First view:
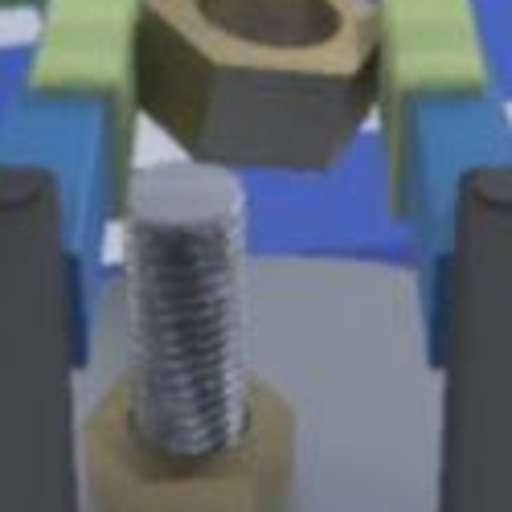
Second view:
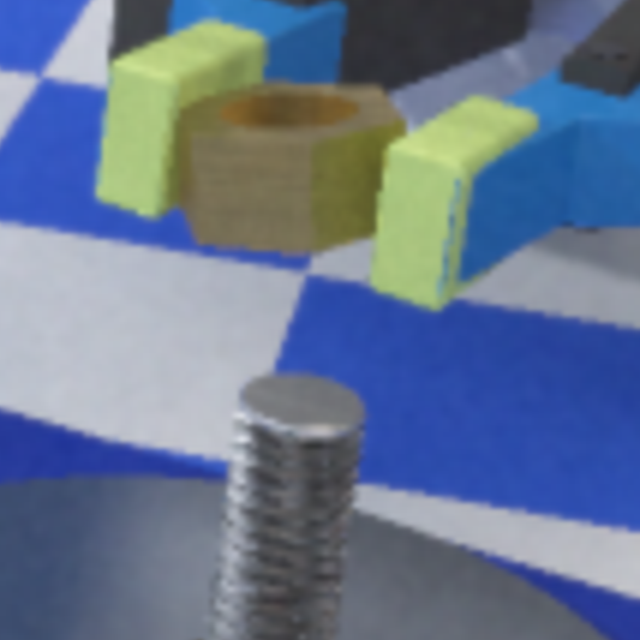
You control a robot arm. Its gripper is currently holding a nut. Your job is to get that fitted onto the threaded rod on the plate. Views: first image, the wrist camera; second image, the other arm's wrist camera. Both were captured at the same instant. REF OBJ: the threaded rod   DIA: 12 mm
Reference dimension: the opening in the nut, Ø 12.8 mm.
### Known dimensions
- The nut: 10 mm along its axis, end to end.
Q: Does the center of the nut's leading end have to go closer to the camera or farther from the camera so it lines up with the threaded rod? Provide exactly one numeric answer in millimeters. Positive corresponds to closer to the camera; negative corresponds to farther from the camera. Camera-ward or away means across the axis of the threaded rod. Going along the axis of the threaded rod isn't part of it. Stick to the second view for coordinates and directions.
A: 9
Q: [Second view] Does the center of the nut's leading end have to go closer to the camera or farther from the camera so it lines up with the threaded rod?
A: closer
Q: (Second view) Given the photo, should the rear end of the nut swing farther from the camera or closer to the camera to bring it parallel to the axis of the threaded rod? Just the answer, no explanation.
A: closer
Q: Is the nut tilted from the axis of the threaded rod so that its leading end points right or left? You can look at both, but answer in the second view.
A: right
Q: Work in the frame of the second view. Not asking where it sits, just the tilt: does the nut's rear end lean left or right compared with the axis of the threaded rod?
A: left
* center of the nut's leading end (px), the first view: (248,109)
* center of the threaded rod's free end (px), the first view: (182,190)
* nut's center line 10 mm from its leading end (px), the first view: (268,12)
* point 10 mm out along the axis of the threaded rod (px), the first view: (180,102)
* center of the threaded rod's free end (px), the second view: (302,400)
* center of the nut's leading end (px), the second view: (292,219)
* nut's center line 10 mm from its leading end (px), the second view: (288,113)
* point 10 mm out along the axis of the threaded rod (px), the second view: (316,297)
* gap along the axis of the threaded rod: 13 mm
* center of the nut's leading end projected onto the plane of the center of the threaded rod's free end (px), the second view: (274,354)
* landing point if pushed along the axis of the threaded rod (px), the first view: (248,231)
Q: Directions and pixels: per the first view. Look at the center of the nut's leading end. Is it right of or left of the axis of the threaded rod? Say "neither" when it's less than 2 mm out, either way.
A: right
